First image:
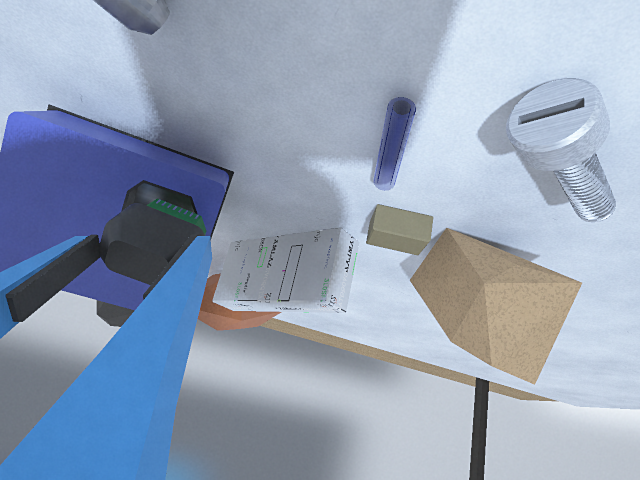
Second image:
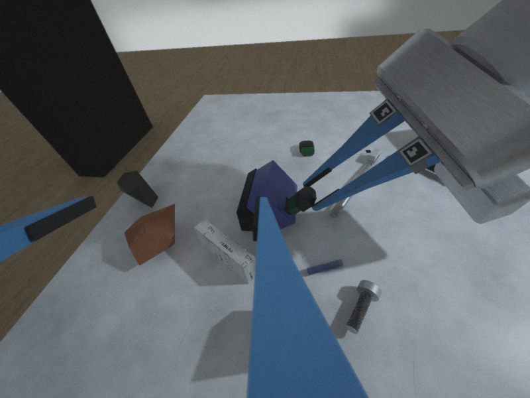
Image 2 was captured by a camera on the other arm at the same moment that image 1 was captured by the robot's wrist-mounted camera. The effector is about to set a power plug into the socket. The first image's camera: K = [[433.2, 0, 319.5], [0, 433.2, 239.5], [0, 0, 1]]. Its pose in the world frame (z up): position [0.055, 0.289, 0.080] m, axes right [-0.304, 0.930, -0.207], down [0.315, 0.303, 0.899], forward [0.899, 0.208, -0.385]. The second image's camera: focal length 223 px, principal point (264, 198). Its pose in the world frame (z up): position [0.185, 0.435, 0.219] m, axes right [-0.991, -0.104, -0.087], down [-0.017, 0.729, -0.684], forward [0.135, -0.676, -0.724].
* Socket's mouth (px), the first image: (161, 206)
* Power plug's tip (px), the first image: (174, 221)
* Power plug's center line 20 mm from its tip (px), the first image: (152, 246)
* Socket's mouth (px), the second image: (288, 206)
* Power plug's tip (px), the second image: (291, 207)
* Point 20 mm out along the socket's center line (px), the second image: (303, 200)
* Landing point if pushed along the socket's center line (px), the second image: (287, 209)
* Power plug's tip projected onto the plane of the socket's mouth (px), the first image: (178, 217)
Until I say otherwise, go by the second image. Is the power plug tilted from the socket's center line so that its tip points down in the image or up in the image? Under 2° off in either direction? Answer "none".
Down
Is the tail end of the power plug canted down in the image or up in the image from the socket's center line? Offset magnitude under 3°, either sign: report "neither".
Up
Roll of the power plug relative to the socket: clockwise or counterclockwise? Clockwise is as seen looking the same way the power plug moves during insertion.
Clockwise
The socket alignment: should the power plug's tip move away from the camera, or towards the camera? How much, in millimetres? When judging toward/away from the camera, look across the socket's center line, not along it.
5 mm away
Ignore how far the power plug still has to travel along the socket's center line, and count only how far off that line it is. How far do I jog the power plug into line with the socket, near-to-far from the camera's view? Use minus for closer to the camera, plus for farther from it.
+5 mm
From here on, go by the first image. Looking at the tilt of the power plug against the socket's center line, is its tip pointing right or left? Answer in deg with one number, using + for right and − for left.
8
